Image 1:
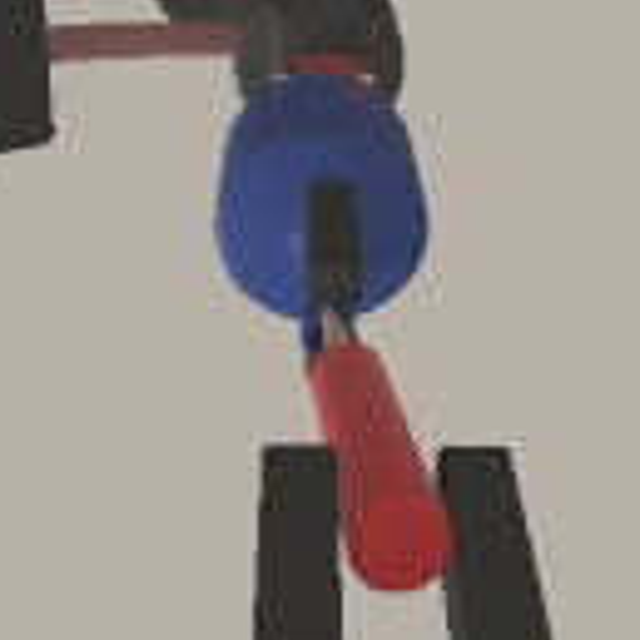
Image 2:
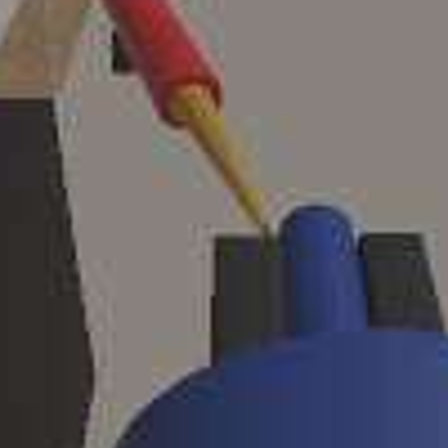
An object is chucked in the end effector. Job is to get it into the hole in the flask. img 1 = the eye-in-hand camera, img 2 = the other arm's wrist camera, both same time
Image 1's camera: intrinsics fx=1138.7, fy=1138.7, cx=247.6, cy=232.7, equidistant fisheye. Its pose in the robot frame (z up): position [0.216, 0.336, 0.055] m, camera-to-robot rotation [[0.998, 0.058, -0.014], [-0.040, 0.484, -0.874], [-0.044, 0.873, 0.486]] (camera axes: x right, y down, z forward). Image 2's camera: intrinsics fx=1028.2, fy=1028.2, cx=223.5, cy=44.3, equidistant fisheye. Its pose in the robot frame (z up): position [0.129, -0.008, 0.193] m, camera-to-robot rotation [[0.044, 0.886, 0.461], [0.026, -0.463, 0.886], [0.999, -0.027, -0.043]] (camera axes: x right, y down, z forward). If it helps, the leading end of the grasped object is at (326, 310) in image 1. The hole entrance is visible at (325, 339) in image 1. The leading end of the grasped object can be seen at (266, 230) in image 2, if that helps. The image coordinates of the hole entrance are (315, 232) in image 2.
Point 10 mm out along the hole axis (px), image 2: (310, 196)
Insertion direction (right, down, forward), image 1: [0.04, -0.46, 0.89]
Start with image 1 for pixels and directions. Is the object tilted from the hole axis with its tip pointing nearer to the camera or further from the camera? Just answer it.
Further
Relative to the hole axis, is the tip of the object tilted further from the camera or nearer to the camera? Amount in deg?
16° further
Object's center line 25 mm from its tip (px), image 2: (221, 155)
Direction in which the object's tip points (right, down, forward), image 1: [-0.01, -0.19, 0.98]
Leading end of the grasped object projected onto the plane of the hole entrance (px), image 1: (326, 309)
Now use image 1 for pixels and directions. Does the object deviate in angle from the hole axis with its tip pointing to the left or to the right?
Left
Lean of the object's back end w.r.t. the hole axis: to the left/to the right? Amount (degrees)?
4° right
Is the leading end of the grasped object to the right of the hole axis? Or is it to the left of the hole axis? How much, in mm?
0 mm
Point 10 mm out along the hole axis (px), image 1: (326, 363)
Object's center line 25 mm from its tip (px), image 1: (336, 342)
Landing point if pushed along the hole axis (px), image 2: (266, 232)
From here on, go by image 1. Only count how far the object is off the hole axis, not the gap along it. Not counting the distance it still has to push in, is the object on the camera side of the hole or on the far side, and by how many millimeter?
On the camera side, 8 mm.
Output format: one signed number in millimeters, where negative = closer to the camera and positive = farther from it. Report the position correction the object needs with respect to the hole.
8
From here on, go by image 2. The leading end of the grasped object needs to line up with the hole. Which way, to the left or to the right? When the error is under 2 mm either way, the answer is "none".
Right
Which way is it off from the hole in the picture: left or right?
Left
